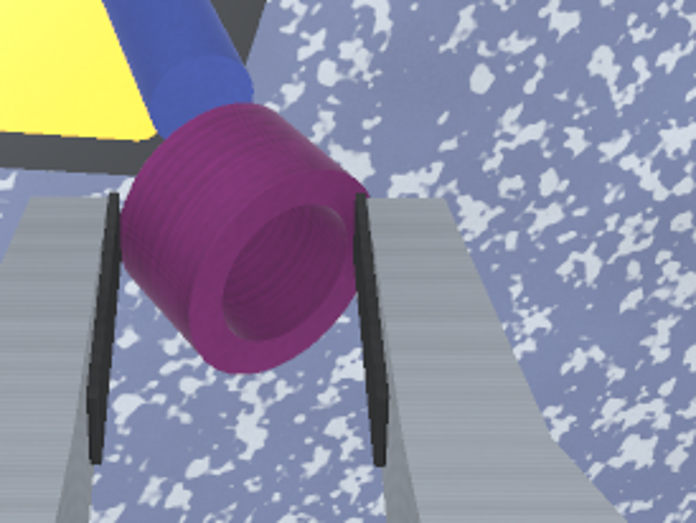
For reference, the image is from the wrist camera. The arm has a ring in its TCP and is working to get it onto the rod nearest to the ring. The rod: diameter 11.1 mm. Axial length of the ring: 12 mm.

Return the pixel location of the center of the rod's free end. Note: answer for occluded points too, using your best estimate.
(201, 101)
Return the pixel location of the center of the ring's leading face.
(209, 198)
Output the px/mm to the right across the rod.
9.8
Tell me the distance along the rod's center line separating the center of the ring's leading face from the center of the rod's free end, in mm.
14 mm
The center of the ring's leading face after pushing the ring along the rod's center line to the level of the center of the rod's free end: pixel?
(172, 113)
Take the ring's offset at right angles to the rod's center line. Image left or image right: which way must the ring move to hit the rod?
Image right
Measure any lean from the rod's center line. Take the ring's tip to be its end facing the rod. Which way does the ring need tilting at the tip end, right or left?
Right
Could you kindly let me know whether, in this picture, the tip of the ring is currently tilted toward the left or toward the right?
The tip is tilted toward the left.
